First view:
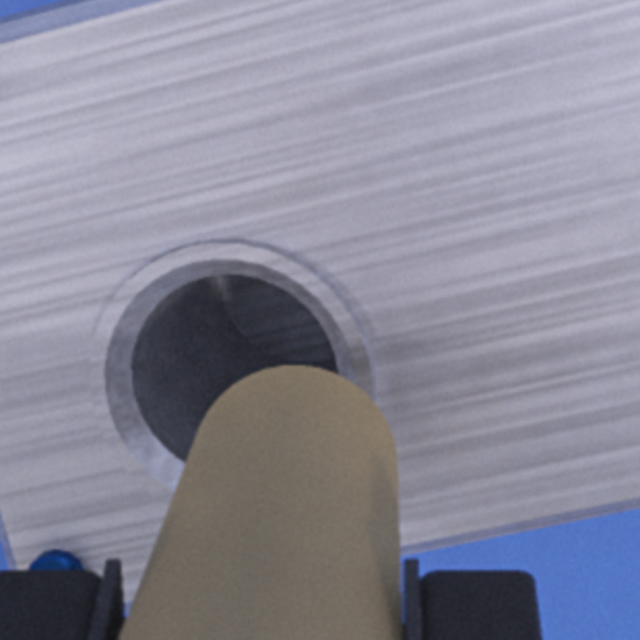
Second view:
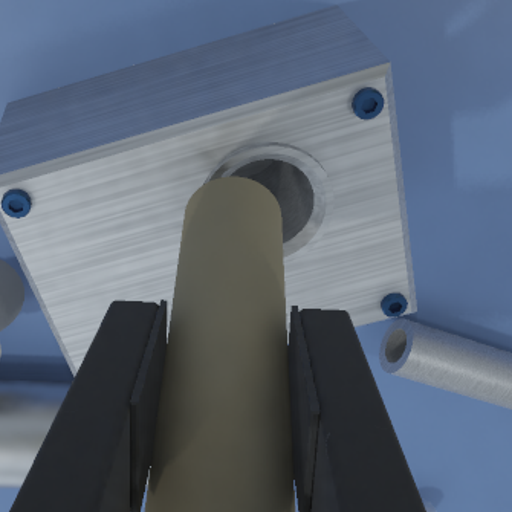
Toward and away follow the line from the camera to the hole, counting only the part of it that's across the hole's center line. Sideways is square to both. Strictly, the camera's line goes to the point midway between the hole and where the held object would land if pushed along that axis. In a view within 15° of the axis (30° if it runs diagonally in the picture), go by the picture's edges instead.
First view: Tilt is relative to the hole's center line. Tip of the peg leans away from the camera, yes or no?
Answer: Yes

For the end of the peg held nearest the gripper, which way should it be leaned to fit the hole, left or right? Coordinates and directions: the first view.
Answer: left

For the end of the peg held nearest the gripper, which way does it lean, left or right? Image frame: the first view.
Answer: right

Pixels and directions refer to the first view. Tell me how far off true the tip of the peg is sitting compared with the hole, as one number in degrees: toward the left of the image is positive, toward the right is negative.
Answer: 4.7°

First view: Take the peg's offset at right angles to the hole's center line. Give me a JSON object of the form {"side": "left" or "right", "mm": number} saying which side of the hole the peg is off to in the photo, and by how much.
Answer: {"side": "right", "mm": 9}
